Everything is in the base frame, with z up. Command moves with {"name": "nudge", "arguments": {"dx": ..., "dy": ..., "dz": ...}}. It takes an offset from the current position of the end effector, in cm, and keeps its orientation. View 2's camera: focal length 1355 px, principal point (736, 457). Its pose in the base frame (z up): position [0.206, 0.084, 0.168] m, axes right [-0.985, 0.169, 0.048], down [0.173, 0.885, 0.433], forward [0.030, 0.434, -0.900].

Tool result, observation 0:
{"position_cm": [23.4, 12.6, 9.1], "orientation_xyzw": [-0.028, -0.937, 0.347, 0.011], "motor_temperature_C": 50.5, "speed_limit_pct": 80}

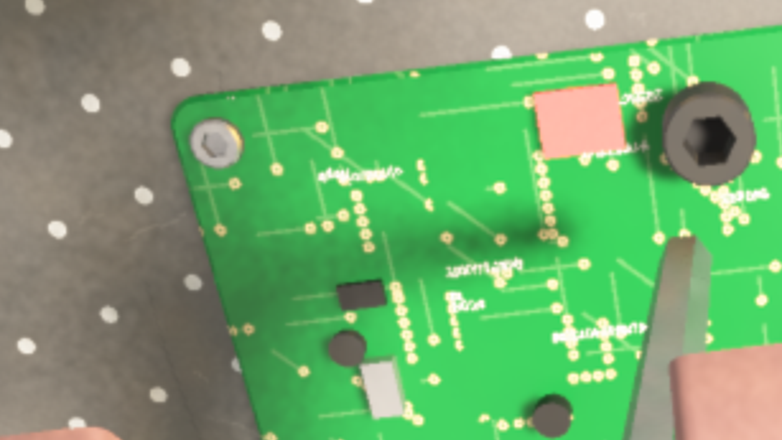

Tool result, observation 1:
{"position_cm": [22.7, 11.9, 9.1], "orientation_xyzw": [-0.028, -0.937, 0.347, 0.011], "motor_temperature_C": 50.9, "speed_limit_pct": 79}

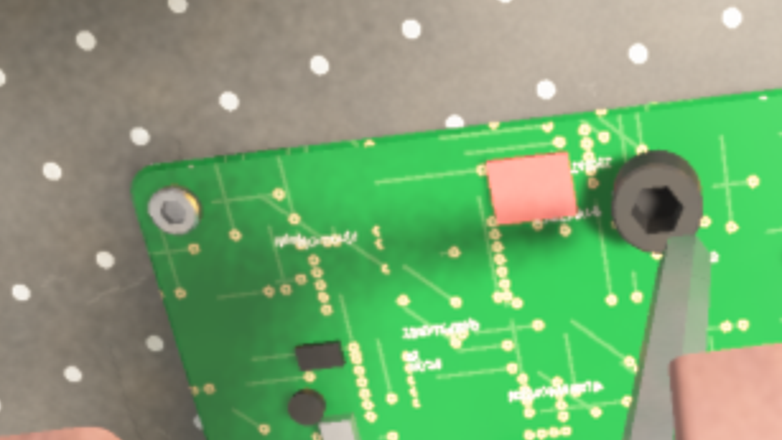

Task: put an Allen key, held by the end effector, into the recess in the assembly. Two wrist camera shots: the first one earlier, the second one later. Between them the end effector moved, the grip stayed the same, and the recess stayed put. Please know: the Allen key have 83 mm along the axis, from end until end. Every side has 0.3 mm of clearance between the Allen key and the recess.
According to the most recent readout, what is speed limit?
79%
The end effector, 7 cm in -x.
{"name": "nudge", "arguments": {"dx": -7.0, "dy": 0.0, "dz": 0.0}}
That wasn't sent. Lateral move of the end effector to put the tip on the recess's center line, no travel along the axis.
{"name": "nudge", "arguments": {"dx": 0.3, "dy": -0.1, "dz": 0.0}}
